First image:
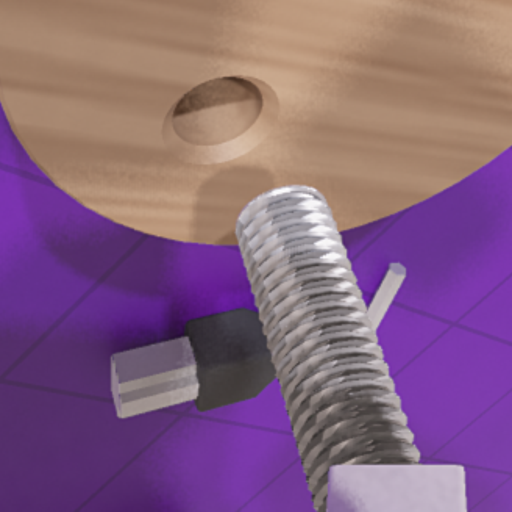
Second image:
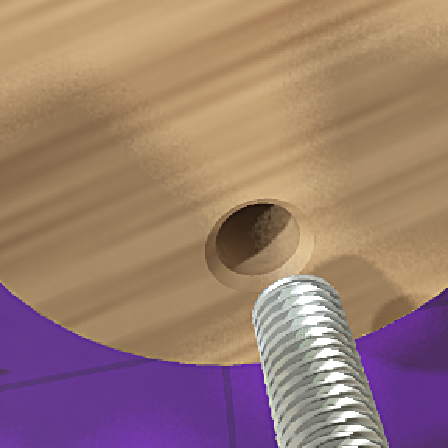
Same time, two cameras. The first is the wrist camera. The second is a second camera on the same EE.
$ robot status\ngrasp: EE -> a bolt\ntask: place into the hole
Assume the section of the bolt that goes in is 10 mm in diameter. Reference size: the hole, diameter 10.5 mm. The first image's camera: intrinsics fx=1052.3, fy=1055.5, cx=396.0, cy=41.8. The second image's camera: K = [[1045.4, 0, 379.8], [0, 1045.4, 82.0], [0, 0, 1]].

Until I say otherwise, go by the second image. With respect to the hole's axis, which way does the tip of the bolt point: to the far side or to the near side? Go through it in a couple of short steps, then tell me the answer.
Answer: Tip at (296, 307)
10 mm back along its center line: (313, 372)
If it were straight, that would be at (316, 366)
The difference has a component of 3.7 px to the far side
At about 7.6 px/mm, that's 3.7 / 7.6 = 0.5 mm
Its back end leans asin(0.5 / 10) = 3° that way, so its tip points to the near side
Final answer: Near side

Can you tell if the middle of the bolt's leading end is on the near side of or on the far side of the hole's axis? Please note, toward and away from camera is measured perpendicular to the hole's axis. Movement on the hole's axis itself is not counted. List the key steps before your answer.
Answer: The second image: tip at (296, 307), hole at (260, 246)
The first image: tip at (281, 214), hole at (221, 121)
Let g be the gap along the axis, d the offset away from the second image's camera, and s the offset to the right in the second image
s ≈ 1.6 mm
In the second image it looks 7.5 mm out along the axis: 0.57 g + 0.82 d - 0.01 s = 7.5
In the first image it looks 2.0 mm across the axis (right is positive): -0.72 d + 0.7 s = 2.0
Solving: g = 14.9 mm, d = -1.2 mm
Final answer: Near side
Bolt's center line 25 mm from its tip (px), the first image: (353, 437)
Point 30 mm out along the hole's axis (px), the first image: (312, 343)
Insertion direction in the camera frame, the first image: [-0.39, -0.63, 0.67]
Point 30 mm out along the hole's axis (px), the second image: (316, 416)
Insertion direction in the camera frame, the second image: [-0.28, -0.41, 0.87]
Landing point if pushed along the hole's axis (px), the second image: (270, 234)
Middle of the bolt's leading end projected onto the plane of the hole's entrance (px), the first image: (239, 115)

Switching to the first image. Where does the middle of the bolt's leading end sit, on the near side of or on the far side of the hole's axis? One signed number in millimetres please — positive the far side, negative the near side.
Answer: 0.3
